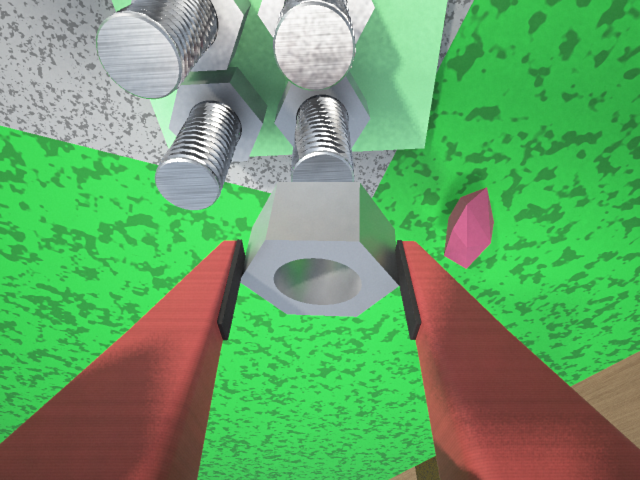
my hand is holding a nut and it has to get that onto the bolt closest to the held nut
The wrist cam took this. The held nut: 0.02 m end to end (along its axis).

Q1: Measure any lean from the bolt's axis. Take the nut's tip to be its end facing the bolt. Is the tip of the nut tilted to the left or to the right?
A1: The tip is tilted to the right.
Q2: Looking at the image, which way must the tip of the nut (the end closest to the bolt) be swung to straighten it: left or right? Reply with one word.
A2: left
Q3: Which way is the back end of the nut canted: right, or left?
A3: It's canted left.
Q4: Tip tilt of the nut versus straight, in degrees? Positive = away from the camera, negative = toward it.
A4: -8°
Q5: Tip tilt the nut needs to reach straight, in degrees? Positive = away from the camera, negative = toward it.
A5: +8°
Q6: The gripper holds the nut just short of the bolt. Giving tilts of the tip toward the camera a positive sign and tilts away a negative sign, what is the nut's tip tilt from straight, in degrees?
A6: +8°
